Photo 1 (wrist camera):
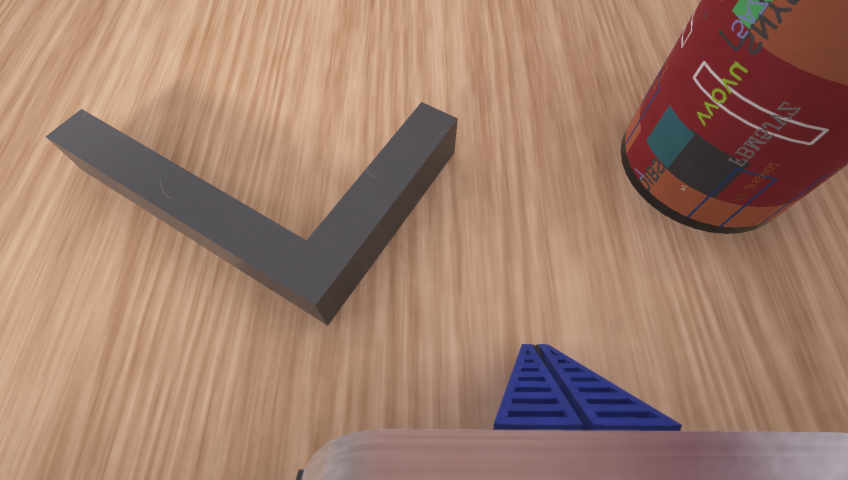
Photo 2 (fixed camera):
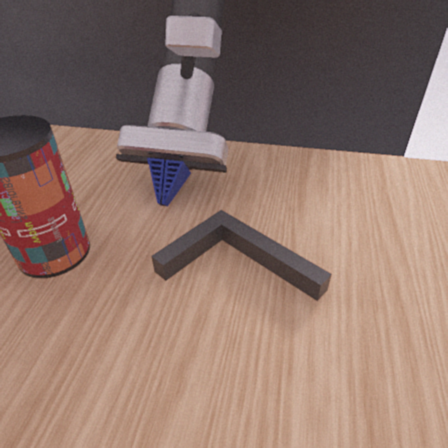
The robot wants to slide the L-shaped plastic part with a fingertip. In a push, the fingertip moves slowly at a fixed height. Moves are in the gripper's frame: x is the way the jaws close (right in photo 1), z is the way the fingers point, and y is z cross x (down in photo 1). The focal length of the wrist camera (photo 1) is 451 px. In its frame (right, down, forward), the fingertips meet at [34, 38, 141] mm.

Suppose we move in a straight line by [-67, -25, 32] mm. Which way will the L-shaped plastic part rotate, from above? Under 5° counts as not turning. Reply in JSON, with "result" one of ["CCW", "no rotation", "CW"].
{"result": "no rotation"}
